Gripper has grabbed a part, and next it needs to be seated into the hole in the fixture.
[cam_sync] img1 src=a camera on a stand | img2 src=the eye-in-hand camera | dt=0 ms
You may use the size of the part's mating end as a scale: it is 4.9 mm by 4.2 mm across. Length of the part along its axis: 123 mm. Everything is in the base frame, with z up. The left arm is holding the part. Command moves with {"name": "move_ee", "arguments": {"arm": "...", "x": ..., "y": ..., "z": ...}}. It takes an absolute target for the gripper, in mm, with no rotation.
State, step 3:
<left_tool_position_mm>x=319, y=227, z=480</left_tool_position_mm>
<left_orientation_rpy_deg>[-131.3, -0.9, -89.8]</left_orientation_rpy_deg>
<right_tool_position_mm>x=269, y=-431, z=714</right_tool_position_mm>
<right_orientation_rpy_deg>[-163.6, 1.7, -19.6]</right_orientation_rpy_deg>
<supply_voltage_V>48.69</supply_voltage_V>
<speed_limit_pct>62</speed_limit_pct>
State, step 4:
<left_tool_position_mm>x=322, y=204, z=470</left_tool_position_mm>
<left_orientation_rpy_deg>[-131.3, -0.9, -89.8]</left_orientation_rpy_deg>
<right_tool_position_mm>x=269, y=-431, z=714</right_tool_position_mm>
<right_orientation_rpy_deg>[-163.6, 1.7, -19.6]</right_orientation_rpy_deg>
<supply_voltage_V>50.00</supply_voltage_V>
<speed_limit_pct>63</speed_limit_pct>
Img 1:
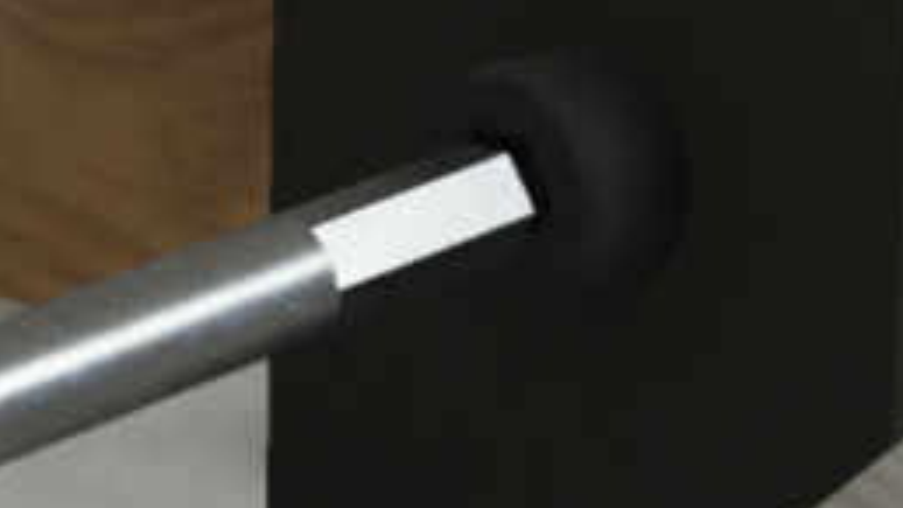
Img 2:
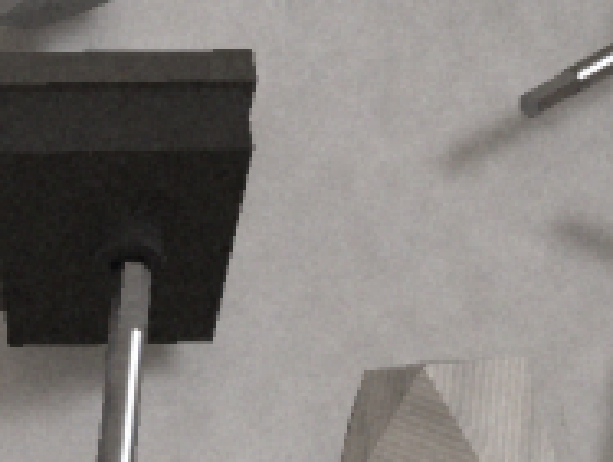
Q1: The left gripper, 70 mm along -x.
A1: {"name": "move_ee", "arguments": {"arm": "left", "x": 252, "y": 204, "z": 470}}
